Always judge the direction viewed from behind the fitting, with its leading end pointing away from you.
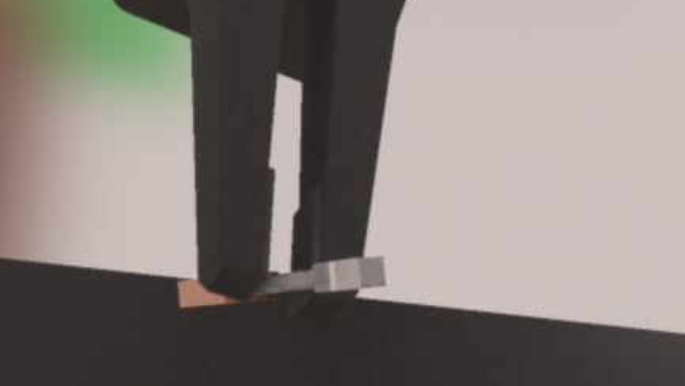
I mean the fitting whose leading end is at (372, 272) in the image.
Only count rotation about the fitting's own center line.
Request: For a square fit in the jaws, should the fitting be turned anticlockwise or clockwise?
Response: Anticlockwise
